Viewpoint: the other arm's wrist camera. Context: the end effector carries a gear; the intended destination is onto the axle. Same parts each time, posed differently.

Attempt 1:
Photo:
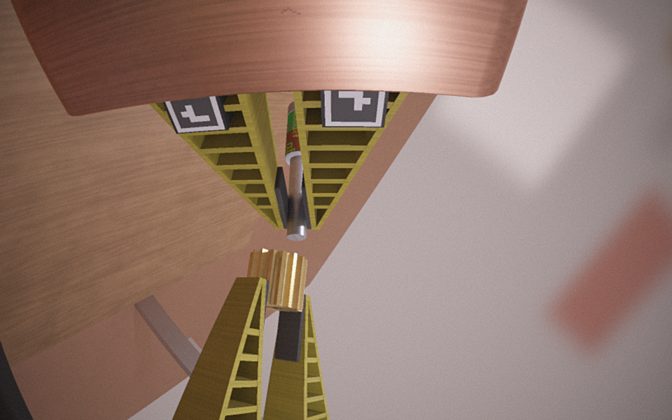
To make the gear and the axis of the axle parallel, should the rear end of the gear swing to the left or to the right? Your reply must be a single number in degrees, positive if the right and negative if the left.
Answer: 6

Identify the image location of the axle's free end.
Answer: (296, 237)

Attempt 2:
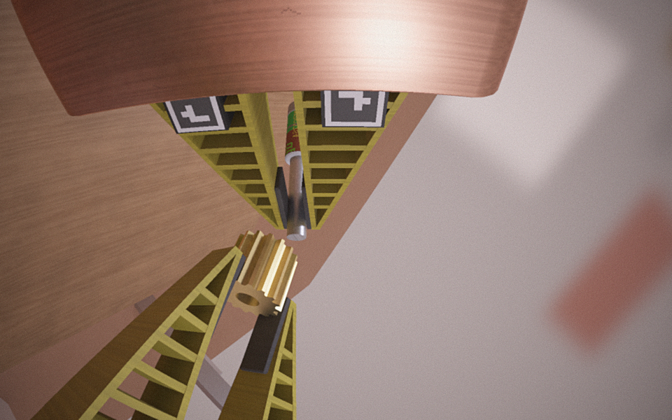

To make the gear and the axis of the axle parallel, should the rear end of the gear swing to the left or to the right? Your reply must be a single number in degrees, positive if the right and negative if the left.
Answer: 16

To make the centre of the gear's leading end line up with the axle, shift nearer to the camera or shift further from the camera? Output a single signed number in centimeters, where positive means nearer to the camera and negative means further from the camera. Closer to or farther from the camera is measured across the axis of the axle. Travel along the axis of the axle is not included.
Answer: -1.32

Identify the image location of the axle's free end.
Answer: (296, 237)

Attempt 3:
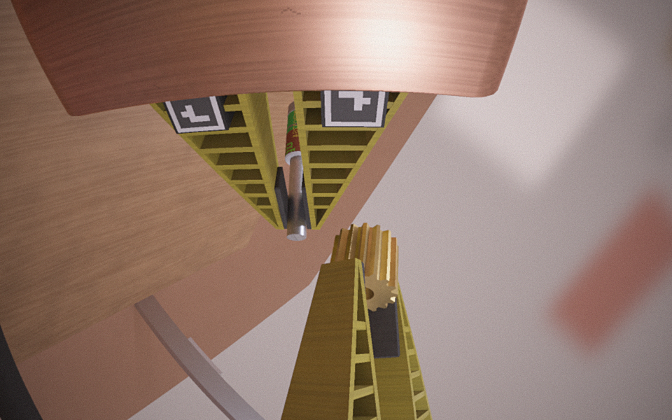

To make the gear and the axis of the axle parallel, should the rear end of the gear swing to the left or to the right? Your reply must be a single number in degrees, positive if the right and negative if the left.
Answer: 10

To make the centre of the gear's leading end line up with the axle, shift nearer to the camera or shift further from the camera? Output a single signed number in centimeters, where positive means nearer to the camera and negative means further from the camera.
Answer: -1.61

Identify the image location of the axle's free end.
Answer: (296, 237)

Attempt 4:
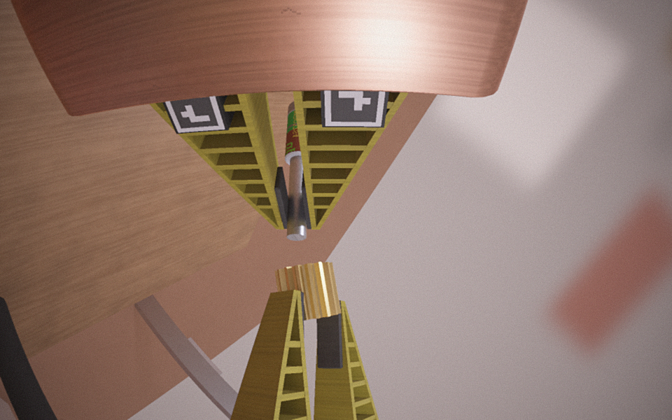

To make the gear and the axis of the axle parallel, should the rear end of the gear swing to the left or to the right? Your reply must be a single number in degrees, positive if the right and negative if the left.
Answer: -9

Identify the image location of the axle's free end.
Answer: (296, 237)

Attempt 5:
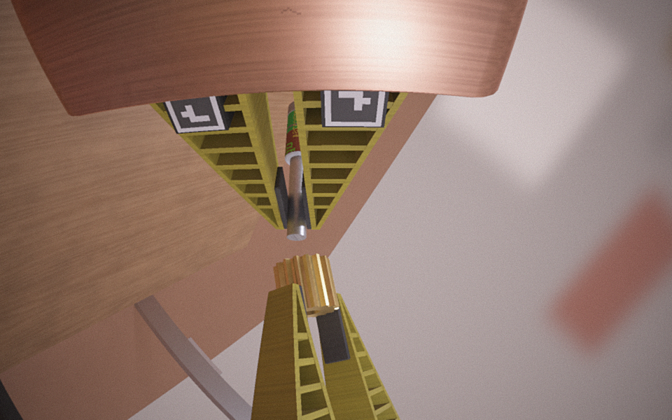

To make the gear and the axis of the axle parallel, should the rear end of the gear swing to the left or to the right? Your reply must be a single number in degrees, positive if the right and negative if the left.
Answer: -10

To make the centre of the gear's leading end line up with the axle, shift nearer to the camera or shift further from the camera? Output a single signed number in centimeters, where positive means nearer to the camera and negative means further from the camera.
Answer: 0.29

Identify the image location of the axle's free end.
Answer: (296, 237)
